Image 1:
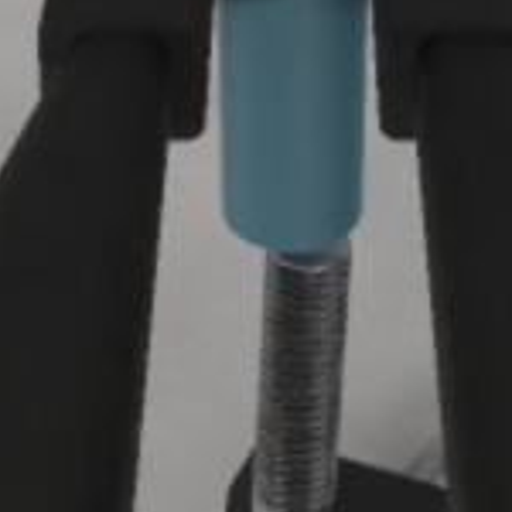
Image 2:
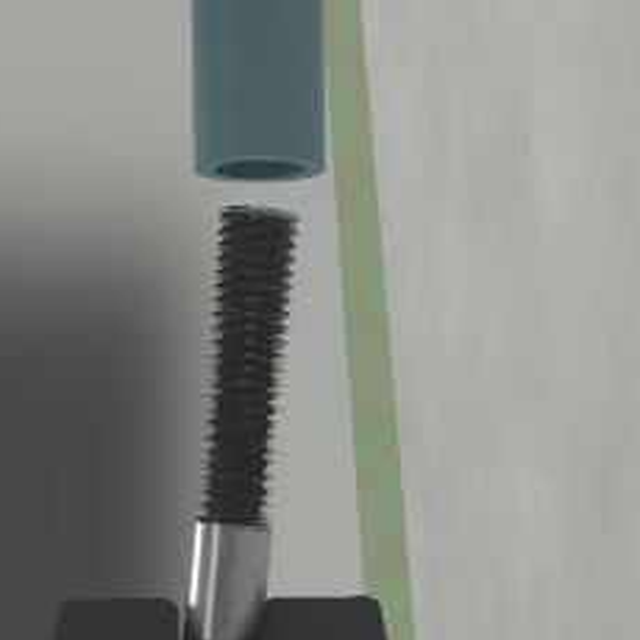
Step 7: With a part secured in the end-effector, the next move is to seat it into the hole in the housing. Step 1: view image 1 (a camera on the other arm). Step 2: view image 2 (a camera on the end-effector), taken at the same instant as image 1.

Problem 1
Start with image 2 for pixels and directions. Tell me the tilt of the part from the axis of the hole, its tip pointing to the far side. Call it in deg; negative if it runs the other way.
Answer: -3
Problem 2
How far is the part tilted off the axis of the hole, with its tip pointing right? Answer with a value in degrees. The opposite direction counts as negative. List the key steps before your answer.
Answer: Tip at (259, 212)
20 mm back along its center line: (235, 495)
If it were straight, that would be at (262, 496)
The difference has a component of 27.7 px left
At about 13.94 px/mm, that's 27.7 / 13.94 = 2.0 mm
Its tail end leans asin(2.0 / 20) = 6° that way, so its tip points right
Answer: 6
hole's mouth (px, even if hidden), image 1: (292, 204)
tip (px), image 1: (309, 240)
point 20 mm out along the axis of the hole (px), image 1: (291, 416)
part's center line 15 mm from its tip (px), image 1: (298, 413)
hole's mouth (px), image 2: (259, 170)
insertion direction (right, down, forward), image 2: [-0.01, -1.00, -0.08]
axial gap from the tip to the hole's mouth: 3.2 mm
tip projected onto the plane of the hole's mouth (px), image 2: (259, 166)
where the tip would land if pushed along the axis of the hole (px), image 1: (309, 204)
